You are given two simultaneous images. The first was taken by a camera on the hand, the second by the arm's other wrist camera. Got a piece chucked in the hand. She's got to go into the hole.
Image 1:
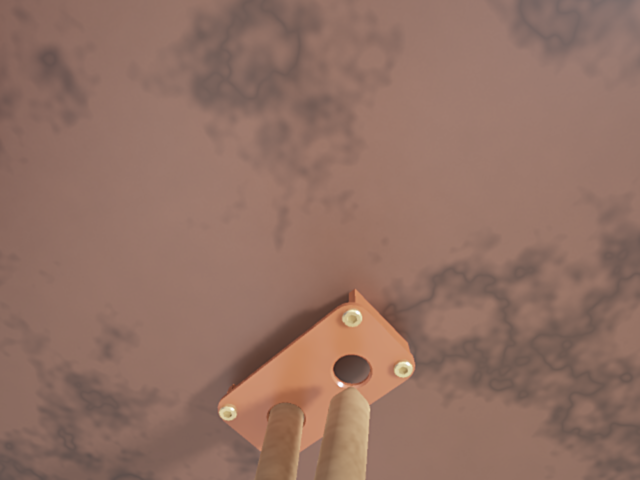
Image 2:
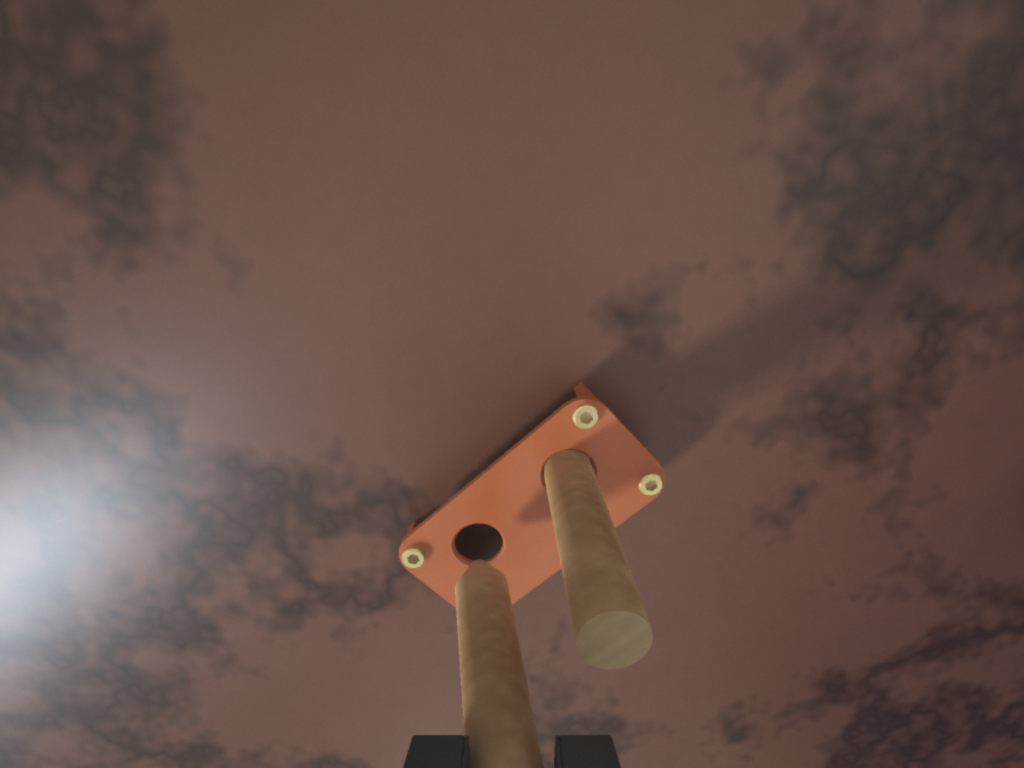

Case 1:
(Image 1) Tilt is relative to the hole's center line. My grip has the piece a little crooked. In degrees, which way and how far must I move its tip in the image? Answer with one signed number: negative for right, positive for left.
6°
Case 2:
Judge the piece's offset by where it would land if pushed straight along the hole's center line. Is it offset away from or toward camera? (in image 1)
Away
